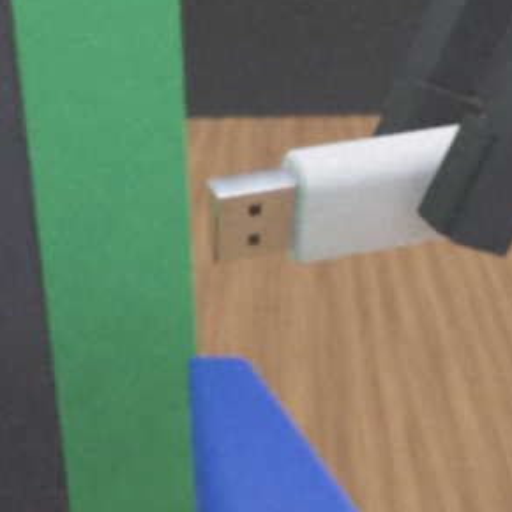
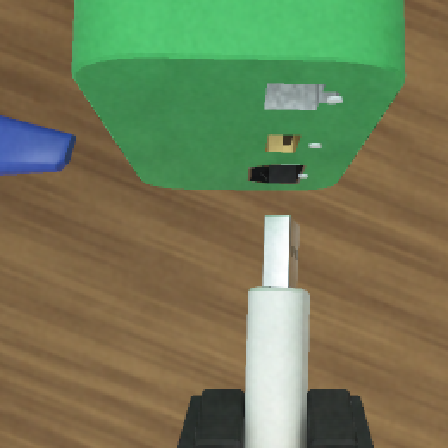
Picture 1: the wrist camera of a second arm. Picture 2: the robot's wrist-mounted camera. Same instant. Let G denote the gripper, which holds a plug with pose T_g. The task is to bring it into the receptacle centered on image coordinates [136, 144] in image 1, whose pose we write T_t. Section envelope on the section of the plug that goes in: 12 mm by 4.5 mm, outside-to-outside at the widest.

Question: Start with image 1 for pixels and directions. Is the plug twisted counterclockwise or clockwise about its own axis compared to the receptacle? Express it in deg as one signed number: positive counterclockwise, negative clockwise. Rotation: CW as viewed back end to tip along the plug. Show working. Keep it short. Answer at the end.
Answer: Across its tip, its midline runs from [210, 255] to [211, 187]
Matched to the receptacle, that would run from [213, 259] to [209, 183]
So it's rolled about 11° counterclockwise
=> 11
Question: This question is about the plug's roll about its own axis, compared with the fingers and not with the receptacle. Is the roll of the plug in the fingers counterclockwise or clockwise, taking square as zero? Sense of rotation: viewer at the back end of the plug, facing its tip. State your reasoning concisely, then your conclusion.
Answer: Across its tip, its midline runs from [210, 255] to [211, 187]
Square in the fingers, that would run from [212, 258] to [210, 184]
So it's rolled about 8° counterclockwise
=> counterclockwise
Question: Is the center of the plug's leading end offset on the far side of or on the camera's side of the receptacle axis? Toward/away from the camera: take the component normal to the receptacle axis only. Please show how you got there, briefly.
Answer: Image 1: tip at [211, 222], receptacle at [136, 144]
Image 2: tip at [282, 219], receptacle at [282, 143]
Let g be the gap along the axis, d the offset away from image 1's camera, and s the offset downward in image 1
s ≈ 12.3 mm
In image 1 it looks 8.9 mm out along the axis: 0.98 g - 0.19 d + 0.01 s = 8.9
In image 2 it looks 0.1 mm across the axis (right is positive): 0.88 d - 0.48 s = 0.1
Solving: g = 10.3 mm, d = 6.8 mm
=> far side
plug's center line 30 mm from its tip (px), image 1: [404, 189]
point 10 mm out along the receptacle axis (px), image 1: [207, 133]
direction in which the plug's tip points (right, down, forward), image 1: [-0.97, 0.14, -0.21]
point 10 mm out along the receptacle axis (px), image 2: [282, 207]
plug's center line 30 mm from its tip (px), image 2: [277, 398]
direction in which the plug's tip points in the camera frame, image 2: [0.03, -0.99, 0.14]
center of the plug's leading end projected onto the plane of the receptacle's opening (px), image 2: [282, 161]
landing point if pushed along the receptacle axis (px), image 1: [141, 234]
